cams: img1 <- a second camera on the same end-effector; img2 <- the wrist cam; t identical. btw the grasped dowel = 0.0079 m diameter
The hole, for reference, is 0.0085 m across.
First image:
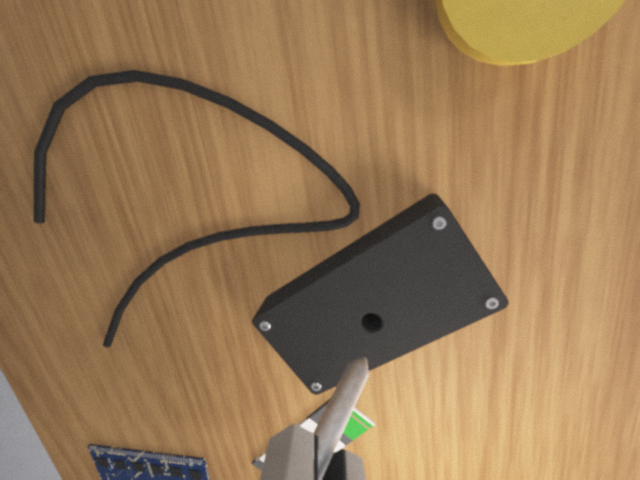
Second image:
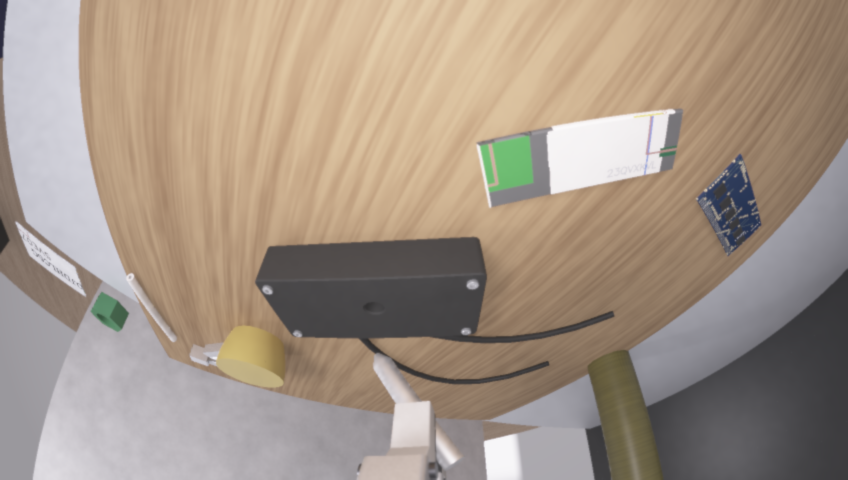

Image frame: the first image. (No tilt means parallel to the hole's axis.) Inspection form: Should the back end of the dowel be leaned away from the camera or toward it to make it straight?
The back end should be leaned 25° toward the camera.
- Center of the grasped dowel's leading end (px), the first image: (363, 358)
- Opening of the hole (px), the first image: (371, 322)
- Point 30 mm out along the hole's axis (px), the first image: (369, 375)
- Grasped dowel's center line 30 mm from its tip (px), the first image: (322, 443)
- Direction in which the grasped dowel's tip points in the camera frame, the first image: [0.49, -0.64, 0.59]
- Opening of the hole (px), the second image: (374, 308)
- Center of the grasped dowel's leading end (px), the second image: (376, 355)
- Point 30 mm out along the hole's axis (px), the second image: (369, 374)
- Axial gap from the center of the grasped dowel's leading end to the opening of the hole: 21 mm
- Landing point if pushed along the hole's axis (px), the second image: (379, 309)
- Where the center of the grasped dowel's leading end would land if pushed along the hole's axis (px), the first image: (365, 323)
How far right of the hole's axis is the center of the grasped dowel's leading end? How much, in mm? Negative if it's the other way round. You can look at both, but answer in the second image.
2
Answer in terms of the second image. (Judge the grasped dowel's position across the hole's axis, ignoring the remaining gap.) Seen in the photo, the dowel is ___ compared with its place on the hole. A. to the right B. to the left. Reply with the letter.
A
